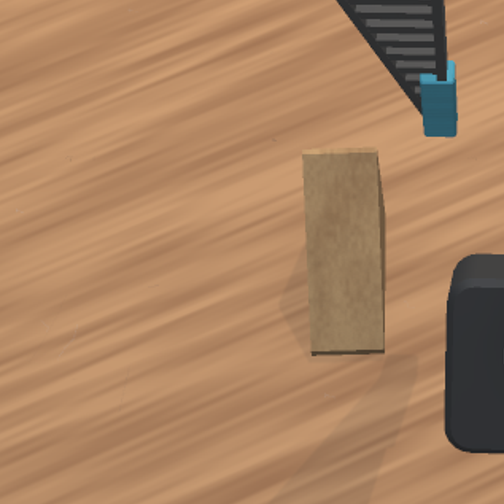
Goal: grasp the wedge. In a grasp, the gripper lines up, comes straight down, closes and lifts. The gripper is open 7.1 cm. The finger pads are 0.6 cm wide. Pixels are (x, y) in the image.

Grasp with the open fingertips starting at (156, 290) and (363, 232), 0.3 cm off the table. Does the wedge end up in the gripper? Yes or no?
No
